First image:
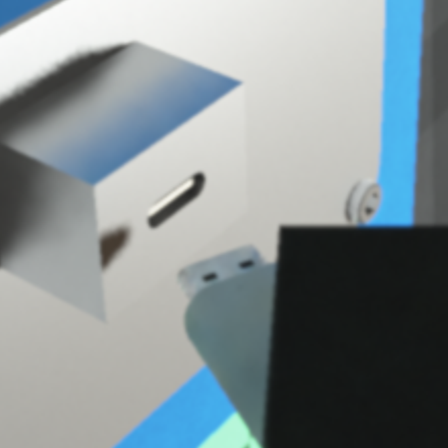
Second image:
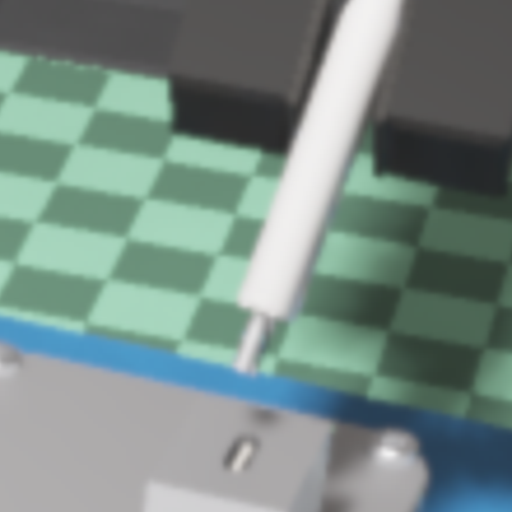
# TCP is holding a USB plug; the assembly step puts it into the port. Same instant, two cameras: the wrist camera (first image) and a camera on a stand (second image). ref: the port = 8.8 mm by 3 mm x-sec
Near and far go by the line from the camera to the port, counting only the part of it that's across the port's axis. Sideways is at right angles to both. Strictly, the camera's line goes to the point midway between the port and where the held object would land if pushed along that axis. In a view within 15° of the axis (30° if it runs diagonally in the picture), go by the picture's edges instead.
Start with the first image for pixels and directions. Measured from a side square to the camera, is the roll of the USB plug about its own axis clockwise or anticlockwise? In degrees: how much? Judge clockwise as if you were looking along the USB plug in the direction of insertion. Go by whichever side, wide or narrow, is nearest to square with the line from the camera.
clockwise, 22°
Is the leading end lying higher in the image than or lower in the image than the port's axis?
lower
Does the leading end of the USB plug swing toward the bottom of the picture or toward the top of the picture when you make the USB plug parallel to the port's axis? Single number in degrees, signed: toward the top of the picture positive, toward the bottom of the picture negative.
-15
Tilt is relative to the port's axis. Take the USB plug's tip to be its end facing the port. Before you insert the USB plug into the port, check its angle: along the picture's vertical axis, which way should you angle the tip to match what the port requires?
Down
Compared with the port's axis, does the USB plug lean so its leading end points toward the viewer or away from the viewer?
away
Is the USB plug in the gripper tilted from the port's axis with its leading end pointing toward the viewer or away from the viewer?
away
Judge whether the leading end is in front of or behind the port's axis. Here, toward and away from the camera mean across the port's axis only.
in front
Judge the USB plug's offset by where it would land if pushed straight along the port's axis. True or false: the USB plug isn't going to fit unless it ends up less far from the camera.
False
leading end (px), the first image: [217, 265]
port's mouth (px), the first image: [177, 199]
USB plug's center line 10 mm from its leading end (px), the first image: [257, 318]
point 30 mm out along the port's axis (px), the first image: [435, 317]
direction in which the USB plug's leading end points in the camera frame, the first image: [-0.43, -0.34, 0.84]
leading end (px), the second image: [244, 371]
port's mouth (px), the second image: [241, 452]
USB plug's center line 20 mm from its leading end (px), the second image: [305, 206]
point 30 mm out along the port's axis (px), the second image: [272, 218]
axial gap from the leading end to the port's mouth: 8.2 mm
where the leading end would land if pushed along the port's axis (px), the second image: [236, 433]
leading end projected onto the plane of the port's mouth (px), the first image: [151, 233]
